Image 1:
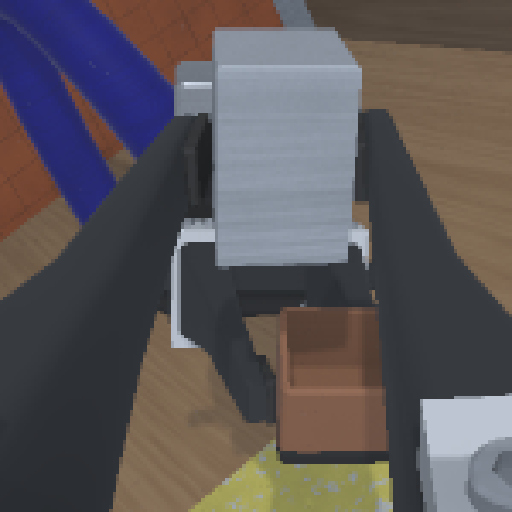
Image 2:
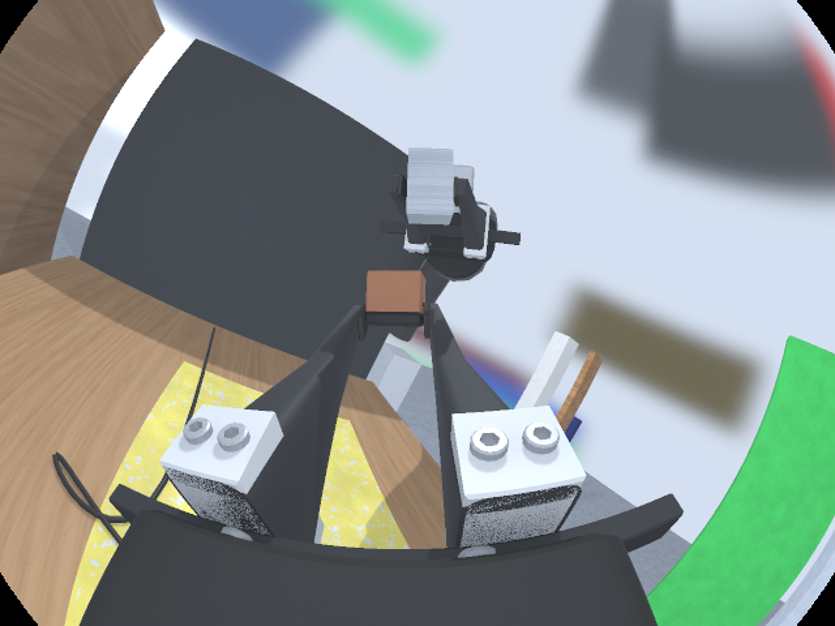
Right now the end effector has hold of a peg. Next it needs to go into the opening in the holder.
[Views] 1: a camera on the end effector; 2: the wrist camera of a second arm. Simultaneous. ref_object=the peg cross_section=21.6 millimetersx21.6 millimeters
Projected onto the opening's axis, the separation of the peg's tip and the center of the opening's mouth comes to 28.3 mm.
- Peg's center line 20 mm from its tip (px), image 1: (279, 129)
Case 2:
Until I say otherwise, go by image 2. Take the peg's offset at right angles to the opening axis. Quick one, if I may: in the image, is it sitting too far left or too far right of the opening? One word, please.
right
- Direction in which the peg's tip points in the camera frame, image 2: [-0.03, 1.00, 0.06]
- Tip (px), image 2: (429, 219)
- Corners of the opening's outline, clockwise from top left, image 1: (285, 310), (389, 311), (404, 387), (289, 387)
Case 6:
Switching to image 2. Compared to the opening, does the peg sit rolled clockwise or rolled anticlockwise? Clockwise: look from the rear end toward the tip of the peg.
Anticlockwise
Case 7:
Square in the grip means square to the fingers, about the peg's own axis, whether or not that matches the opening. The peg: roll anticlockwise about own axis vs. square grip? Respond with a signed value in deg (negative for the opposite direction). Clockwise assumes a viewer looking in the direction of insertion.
10
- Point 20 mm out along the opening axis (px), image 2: (399, 235)
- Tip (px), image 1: (275, 235)
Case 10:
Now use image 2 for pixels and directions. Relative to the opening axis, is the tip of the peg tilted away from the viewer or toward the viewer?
Away
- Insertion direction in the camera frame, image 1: [-0.09, 0.87, 0.49]
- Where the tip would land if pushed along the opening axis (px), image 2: (428, 275)
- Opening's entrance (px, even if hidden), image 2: (398, 275)
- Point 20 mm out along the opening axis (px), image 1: (352, 270)
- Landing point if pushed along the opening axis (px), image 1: (269, 349)
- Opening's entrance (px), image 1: (342, 347)
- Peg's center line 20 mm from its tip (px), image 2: (430, 182)
